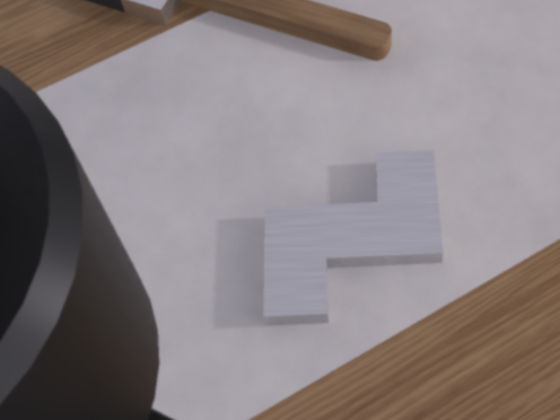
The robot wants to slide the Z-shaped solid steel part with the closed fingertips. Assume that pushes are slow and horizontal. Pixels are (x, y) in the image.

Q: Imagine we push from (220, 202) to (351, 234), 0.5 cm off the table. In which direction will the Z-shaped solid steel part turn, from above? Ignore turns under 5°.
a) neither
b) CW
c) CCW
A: a
